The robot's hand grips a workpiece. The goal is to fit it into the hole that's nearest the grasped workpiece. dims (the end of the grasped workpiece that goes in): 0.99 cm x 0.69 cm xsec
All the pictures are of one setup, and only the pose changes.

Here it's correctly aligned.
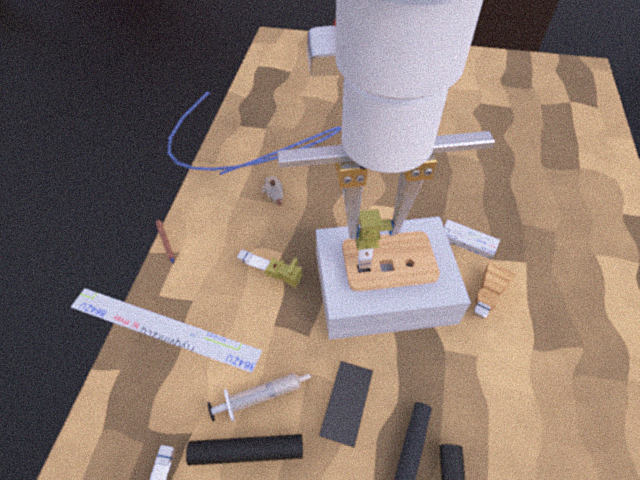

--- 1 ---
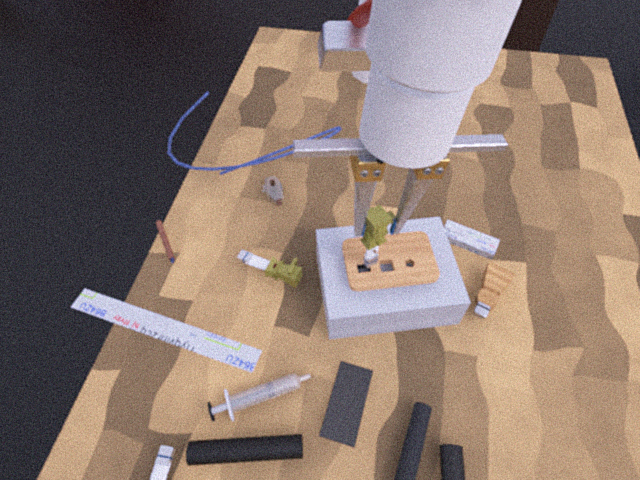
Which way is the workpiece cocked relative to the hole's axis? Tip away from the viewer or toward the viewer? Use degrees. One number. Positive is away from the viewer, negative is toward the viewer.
0
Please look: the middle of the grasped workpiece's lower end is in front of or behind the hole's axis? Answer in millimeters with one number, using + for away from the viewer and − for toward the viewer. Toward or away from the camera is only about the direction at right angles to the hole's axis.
1.5
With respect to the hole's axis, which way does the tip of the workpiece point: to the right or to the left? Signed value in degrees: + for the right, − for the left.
0
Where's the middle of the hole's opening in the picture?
[363, 268]
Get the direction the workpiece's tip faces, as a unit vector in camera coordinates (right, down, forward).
[0.01, 0.59, 0.81]
